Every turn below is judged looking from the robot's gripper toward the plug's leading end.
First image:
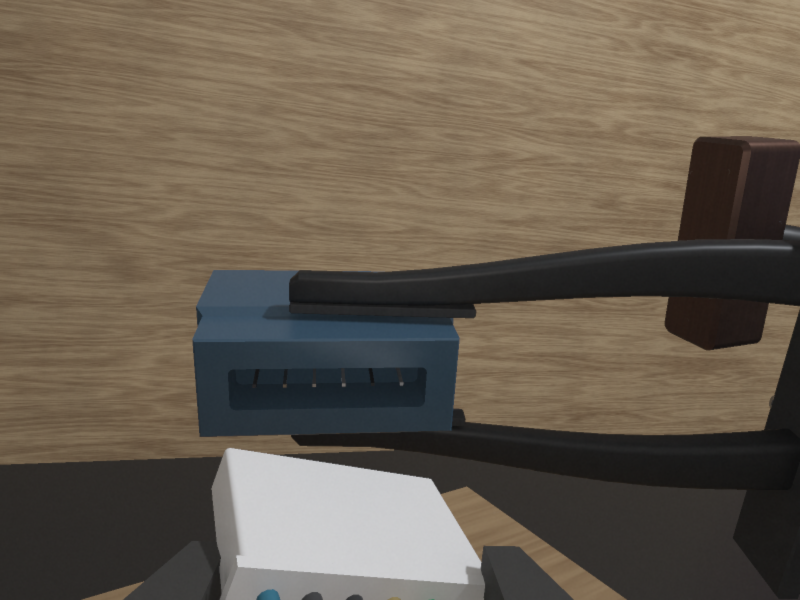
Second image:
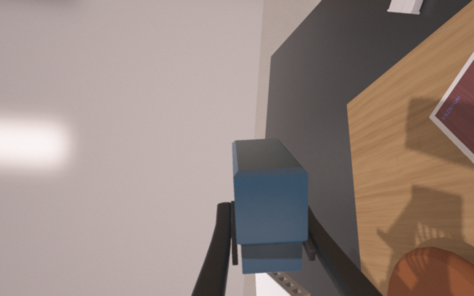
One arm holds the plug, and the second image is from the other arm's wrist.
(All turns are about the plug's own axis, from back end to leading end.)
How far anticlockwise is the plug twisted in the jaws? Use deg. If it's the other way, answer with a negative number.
-19
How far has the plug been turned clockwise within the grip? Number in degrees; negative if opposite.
19
